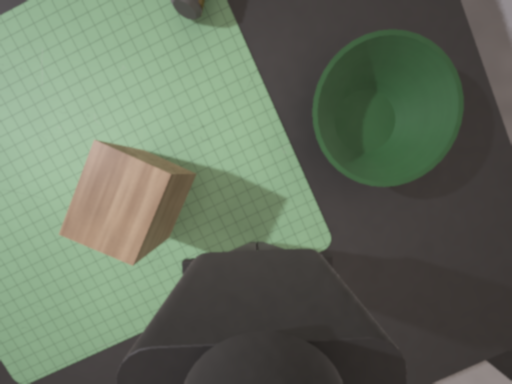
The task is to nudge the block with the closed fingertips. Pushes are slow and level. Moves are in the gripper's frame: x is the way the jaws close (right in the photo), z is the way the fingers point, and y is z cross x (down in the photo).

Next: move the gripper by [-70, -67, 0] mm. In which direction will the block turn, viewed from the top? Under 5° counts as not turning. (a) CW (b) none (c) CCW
c

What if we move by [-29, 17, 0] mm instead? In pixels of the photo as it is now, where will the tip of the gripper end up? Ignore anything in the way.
[224, 264]

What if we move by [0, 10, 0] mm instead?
[257, 254]

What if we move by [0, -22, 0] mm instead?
[255, 219]
